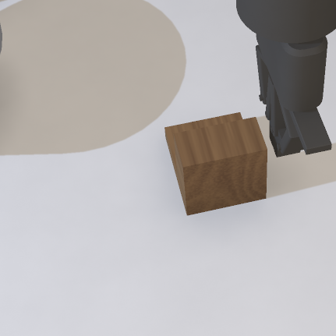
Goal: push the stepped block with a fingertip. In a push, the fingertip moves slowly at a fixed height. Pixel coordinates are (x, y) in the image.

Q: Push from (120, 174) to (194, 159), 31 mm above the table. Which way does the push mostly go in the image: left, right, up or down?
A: right

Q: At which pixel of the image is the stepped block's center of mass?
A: (218, 161)

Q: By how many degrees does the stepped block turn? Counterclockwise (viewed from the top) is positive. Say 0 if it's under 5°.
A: 0
